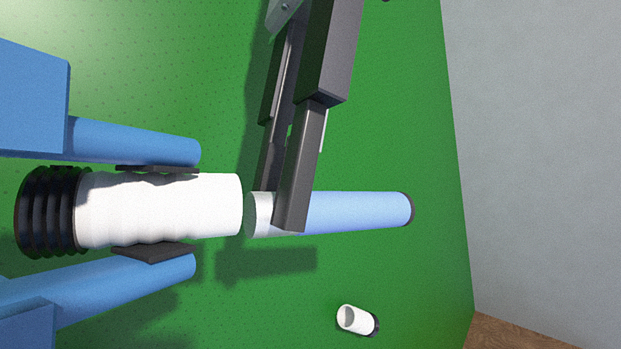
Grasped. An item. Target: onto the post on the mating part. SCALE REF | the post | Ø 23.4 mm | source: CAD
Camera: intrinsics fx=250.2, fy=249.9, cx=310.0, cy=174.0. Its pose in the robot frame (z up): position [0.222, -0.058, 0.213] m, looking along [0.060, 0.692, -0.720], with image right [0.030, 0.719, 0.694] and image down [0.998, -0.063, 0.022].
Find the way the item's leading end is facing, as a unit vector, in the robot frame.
[0.07, 0.97, 0.25]

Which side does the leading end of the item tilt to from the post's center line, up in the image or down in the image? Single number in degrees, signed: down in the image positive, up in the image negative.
-1

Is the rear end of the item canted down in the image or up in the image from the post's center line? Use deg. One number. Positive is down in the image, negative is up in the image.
1

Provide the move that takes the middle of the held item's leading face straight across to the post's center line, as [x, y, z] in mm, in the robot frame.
[6.0, 0.1, -2.9]

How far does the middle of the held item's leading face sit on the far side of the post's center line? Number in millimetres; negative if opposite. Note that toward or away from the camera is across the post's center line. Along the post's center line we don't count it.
-4

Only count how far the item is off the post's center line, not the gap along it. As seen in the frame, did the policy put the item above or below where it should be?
Above

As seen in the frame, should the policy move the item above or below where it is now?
Below

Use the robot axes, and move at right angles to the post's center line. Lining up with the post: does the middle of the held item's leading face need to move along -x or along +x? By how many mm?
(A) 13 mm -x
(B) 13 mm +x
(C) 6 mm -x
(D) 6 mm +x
D
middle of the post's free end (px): [249, 214]
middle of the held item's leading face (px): [234, 203]
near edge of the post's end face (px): [256, 215]
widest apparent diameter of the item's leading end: 61 px
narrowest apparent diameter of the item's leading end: 14 px
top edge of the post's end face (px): [249, 191]
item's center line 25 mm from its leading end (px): [174, 206]
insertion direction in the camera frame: [0.86, 0.04, 0.50]
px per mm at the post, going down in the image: 2.0
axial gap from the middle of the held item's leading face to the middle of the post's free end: 8 mm
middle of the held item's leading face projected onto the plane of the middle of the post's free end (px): [251, 203]
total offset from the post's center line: 7 mm
